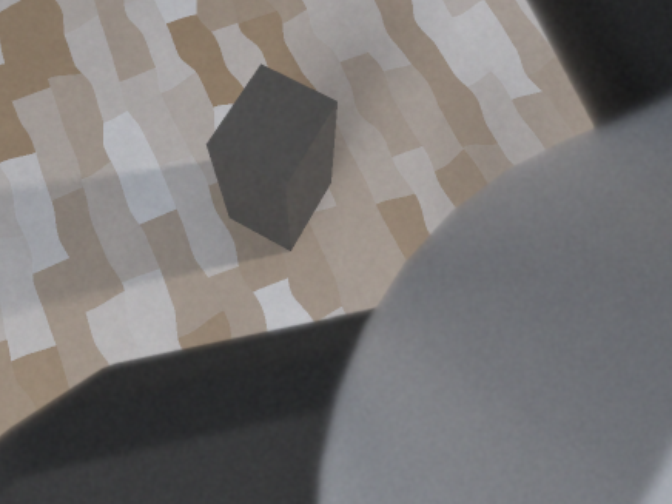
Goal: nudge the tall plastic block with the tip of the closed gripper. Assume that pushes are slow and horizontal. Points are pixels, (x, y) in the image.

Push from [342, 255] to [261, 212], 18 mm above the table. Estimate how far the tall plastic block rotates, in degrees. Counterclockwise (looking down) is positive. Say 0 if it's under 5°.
-44
